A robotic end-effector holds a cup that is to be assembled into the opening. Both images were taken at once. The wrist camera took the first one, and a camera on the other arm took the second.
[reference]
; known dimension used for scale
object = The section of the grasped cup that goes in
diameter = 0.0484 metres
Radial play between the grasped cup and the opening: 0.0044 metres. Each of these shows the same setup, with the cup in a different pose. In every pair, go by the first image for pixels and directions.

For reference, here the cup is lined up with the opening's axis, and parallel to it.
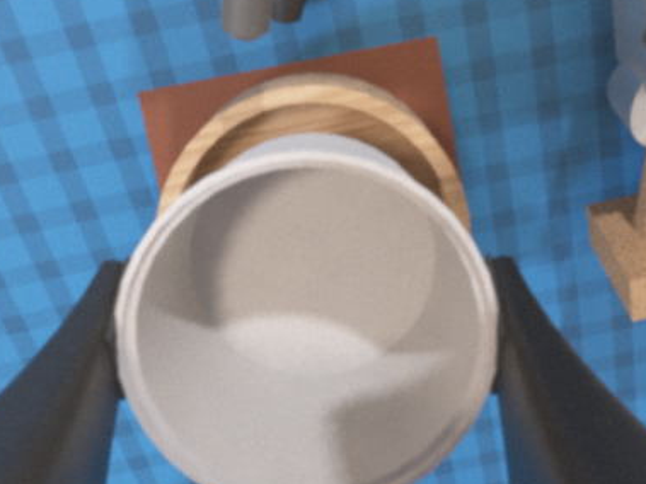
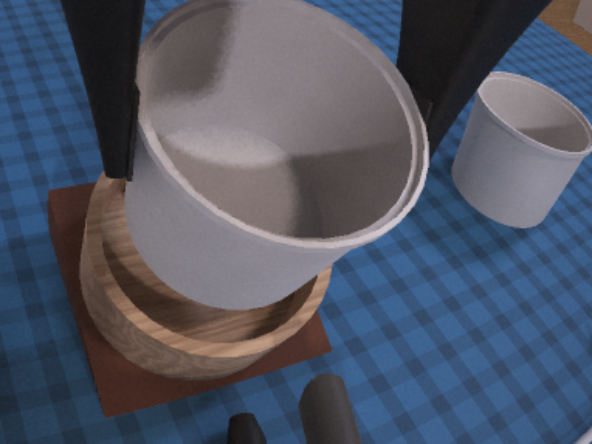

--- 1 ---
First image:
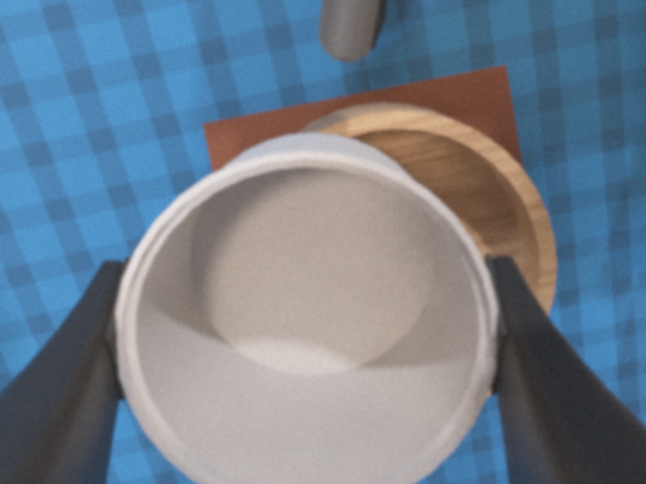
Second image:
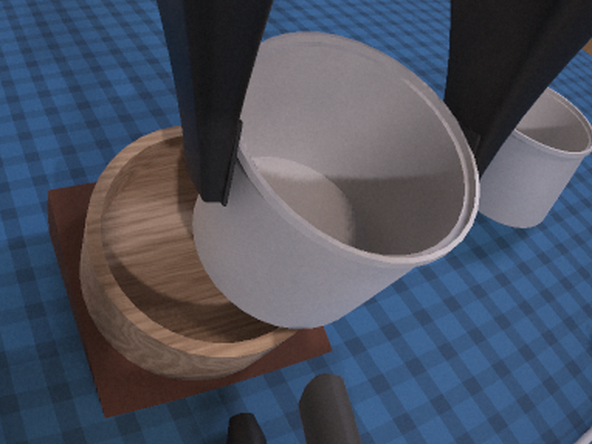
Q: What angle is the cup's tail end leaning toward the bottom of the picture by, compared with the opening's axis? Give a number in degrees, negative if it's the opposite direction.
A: 4
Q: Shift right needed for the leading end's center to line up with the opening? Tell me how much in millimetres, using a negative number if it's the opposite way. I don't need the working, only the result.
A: 16.7
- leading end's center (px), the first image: (313, 258)
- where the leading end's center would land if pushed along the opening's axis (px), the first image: (312, 253)
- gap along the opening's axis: 4.4 mm

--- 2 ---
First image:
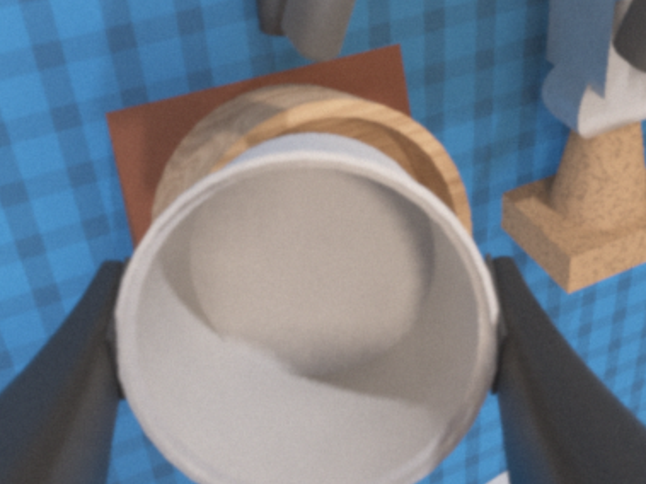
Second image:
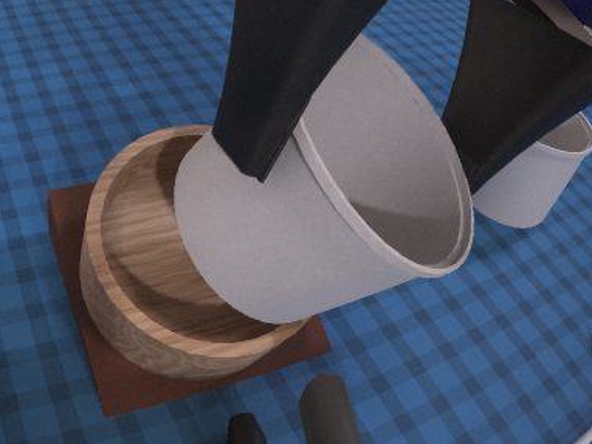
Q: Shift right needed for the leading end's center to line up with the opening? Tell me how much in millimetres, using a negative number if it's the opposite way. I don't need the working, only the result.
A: 8.0
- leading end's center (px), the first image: (313, 258)
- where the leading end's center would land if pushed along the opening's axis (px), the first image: (297, 245)
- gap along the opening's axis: 9.0 mm
